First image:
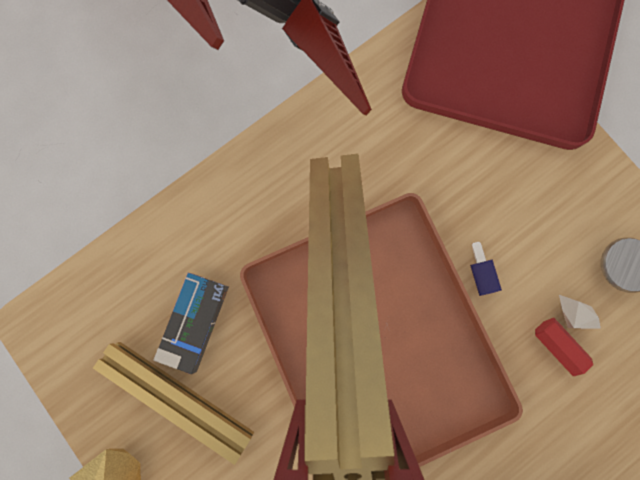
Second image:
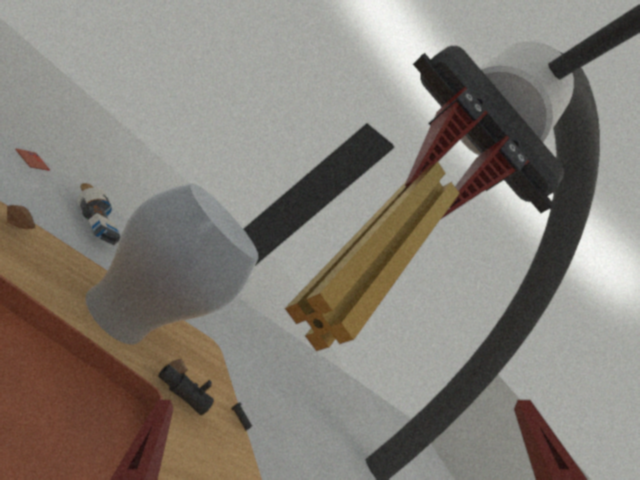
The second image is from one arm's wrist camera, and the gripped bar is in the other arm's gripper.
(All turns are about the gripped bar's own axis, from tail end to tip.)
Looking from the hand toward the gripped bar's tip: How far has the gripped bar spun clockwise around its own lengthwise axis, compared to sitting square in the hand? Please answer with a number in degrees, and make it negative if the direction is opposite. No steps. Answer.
-8
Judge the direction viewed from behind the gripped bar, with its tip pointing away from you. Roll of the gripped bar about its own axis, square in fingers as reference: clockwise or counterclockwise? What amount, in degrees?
Counterclockwise, 8°
